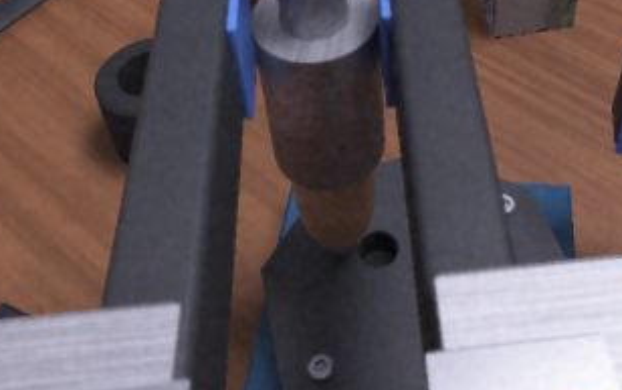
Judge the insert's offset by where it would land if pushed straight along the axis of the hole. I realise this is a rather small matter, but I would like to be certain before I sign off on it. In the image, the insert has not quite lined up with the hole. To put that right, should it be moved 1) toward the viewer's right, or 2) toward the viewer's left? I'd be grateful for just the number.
1
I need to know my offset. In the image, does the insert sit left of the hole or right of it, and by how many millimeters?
Left of it, 7.6 mm
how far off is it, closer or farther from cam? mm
farther, 1.5 mm
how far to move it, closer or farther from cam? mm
closer, 1.5 mm
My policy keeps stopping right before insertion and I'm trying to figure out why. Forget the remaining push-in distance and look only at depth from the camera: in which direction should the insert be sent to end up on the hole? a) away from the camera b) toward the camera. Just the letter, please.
b
